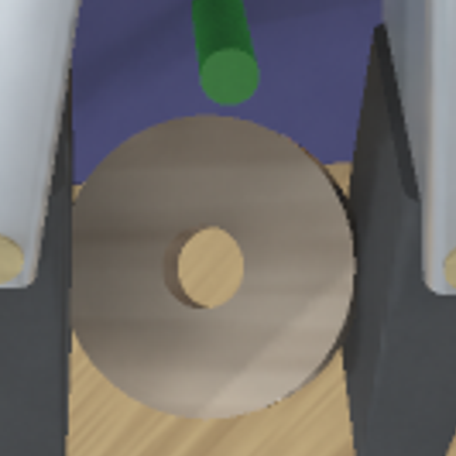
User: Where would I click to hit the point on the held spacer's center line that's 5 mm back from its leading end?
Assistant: (203, 267)

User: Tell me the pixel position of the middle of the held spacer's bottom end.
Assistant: (217, 267)

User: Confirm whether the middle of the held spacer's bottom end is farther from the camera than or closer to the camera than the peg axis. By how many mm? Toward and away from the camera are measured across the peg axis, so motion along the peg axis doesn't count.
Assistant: 0.6 mm farther

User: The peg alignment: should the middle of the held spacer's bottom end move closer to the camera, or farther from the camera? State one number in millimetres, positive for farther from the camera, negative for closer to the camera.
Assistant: -0.6

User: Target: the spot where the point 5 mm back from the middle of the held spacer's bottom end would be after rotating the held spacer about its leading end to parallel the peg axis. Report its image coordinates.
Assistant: (220, 292)

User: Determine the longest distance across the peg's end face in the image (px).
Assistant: 59

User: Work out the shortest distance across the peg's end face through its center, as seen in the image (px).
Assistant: 56

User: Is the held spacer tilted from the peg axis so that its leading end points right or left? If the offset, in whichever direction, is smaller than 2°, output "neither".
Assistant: Right

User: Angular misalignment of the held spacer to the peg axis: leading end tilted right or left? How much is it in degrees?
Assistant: 13° right

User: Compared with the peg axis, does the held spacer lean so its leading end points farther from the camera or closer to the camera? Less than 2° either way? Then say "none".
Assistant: Farther

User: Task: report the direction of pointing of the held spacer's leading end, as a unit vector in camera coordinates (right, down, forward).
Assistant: [0.32, 0.00, 0.95]

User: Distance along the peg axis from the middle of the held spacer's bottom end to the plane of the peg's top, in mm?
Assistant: 49.4 mm

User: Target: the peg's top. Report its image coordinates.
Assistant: (229, 77)

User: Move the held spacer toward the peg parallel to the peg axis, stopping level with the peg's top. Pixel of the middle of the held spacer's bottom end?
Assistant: (195, 87)
